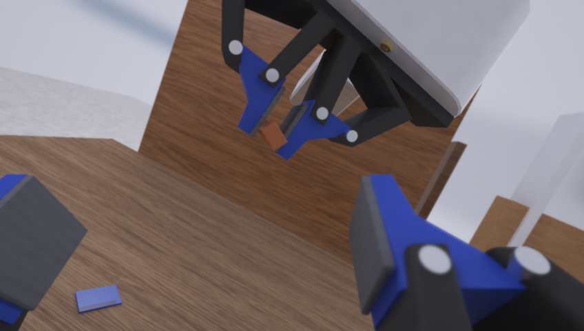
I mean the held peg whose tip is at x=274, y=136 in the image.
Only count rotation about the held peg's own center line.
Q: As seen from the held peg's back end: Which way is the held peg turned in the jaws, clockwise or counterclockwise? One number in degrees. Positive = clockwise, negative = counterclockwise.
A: -23

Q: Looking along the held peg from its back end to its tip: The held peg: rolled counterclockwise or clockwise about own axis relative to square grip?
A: counterclockwise

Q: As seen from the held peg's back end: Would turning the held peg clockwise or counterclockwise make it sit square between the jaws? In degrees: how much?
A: 23° clockwise

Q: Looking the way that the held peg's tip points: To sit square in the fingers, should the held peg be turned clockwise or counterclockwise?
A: clockwise
